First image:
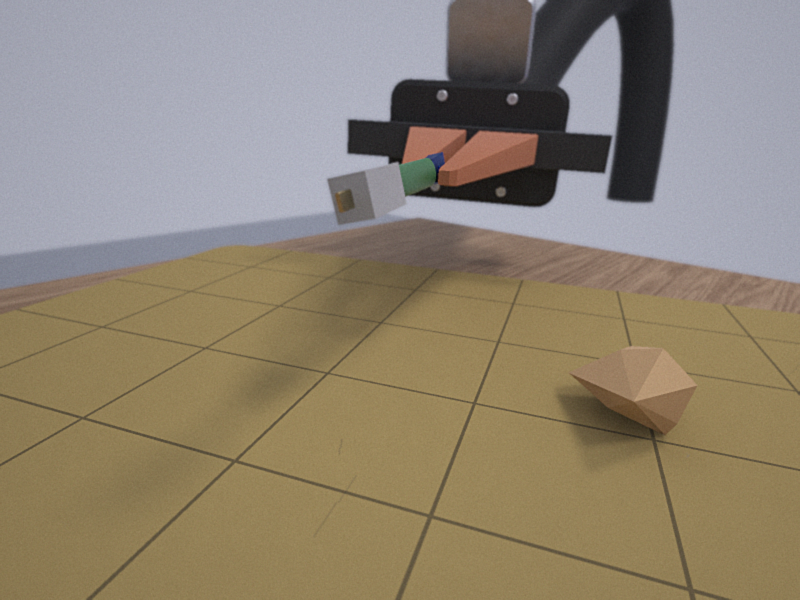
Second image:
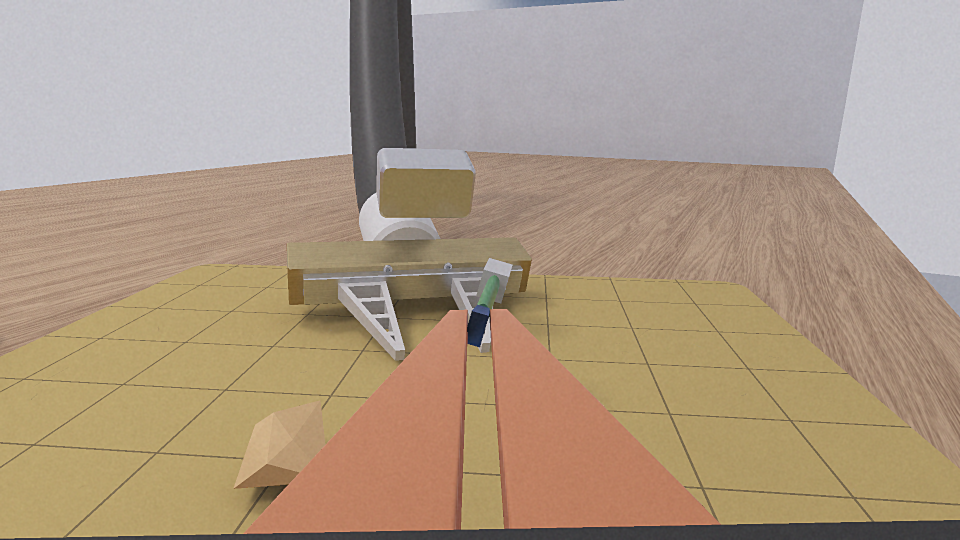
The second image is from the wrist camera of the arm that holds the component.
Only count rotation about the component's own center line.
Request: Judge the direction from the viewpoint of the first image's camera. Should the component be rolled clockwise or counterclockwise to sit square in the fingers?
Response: Clockwise

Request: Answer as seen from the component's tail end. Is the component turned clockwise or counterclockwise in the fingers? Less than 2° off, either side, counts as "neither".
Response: Clockwise

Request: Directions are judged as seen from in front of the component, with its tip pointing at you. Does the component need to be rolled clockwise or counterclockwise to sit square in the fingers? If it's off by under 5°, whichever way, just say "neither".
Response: Clockwise
